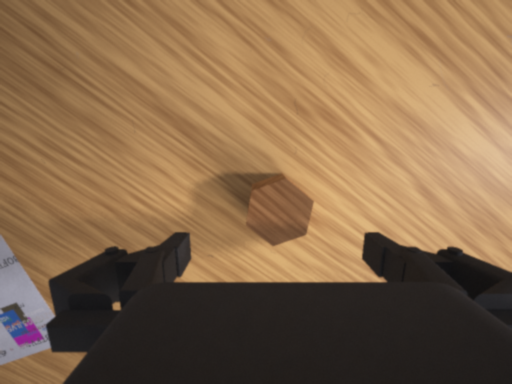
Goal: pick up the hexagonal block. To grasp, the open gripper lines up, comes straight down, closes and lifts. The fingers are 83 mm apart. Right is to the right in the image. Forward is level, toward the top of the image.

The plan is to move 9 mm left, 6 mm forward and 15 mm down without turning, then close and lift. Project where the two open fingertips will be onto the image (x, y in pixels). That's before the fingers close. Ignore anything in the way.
(181, 223) and (334, 223)

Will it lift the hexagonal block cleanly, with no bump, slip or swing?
Yes.
